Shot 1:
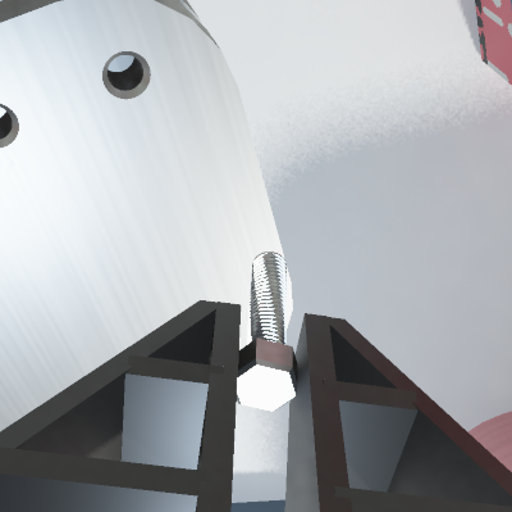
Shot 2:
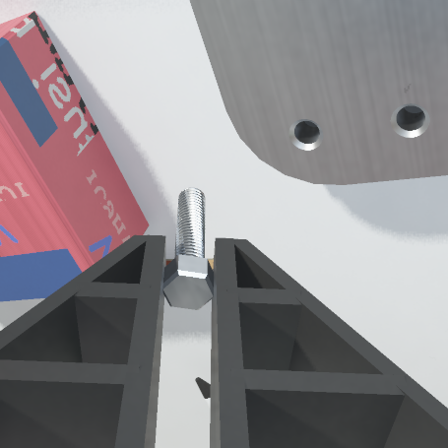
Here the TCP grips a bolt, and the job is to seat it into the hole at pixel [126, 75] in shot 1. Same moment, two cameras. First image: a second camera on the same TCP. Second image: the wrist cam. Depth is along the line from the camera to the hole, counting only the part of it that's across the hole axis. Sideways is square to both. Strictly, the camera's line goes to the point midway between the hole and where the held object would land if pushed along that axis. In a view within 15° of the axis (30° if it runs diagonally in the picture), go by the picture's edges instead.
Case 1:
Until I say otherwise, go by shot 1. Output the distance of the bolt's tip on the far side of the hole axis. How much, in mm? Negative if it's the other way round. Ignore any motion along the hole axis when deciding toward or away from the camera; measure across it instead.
11.3

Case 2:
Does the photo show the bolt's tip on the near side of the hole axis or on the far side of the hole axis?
far side

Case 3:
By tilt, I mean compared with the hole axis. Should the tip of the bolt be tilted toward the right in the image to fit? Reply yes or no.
no

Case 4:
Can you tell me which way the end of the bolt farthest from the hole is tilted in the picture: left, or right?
Left
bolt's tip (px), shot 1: [269, 265]
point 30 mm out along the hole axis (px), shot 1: [180, 190]
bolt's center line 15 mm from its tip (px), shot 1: [266, 353]
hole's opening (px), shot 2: [305, 134]
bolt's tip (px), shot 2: [191, 198]
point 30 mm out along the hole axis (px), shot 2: [260, 236]
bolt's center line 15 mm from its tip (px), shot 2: [189, 265]
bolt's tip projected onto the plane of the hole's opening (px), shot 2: [257, 87]
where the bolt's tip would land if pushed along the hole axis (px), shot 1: [195, 128]

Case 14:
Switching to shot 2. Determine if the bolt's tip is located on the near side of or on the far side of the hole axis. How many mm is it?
near side, 4.0 mm

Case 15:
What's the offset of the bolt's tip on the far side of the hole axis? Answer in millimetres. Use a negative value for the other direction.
-4.0
